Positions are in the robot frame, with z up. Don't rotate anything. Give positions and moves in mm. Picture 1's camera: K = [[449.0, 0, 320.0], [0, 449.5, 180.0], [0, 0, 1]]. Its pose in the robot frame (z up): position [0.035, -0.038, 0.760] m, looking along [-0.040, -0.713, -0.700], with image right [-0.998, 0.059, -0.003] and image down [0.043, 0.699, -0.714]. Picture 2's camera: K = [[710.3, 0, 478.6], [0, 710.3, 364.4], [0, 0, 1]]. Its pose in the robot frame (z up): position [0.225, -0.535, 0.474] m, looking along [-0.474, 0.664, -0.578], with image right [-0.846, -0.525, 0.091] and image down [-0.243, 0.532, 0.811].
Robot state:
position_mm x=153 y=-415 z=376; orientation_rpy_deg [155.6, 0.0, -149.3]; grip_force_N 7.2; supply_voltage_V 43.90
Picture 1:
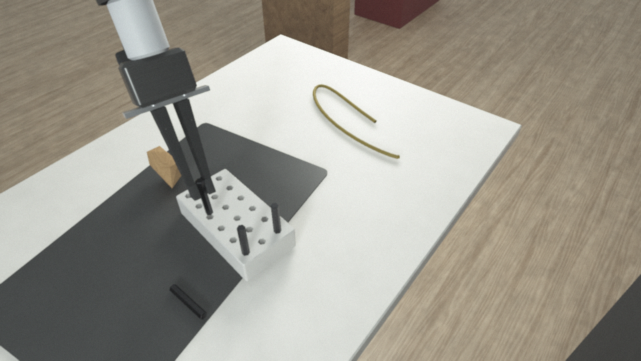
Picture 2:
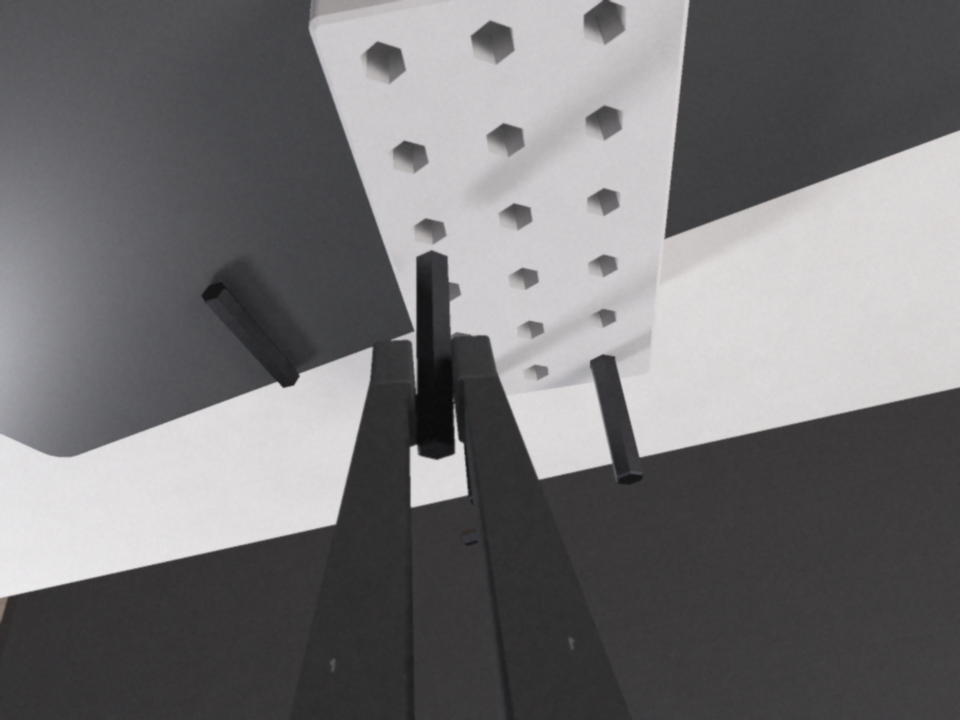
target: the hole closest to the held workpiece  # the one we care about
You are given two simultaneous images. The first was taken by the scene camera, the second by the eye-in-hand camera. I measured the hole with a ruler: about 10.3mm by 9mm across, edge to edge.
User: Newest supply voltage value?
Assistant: 43.90 V
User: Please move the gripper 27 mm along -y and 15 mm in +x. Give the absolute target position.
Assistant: x=168 y=-442 z=376
